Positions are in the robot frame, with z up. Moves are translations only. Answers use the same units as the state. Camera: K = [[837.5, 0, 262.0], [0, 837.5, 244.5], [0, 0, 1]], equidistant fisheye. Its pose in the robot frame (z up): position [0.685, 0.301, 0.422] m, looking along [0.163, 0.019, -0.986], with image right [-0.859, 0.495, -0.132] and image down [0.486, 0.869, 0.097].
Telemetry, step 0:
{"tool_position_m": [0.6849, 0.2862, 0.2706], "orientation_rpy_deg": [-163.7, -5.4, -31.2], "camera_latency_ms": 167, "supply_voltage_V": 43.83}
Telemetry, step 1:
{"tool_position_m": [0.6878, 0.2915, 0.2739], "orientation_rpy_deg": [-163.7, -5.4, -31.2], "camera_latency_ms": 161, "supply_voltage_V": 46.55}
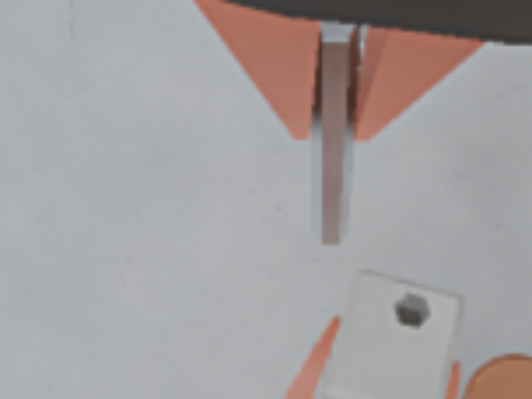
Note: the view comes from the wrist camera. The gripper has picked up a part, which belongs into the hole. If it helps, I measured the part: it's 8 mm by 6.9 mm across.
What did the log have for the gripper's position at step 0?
[0.6849, 0.2862, 0.2706]
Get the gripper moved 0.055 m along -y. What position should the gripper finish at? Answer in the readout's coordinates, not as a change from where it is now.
[0.6878, 0.2365, 0.2739]
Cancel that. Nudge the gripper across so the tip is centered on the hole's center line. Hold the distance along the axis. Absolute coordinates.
[0.6796, 0.3144, 0.2807]
